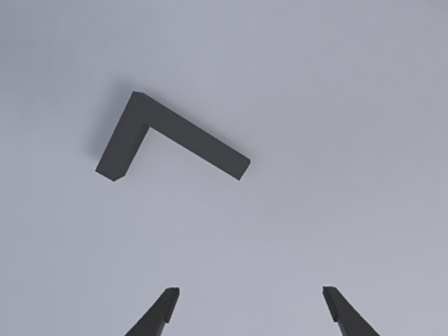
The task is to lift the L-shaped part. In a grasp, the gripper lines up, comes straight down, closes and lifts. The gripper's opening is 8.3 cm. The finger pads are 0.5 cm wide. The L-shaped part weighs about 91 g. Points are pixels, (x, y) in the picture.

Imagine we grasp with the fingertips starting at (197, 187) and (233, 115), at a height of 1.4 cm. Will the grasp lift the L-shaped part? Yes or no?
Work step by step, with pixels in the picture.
Way in: clear.
The fingers overlap it by 1.2 cm from their tips.
Width at the pads: 2.0 cm
Once gripped, the pads press on it about 5° from head-on.
Weight: about 91 g
Center of mass: (167, 140), 4.9 cm horizontally from the middle of where it's gripped
The pads can hold that.
Answer: Yes
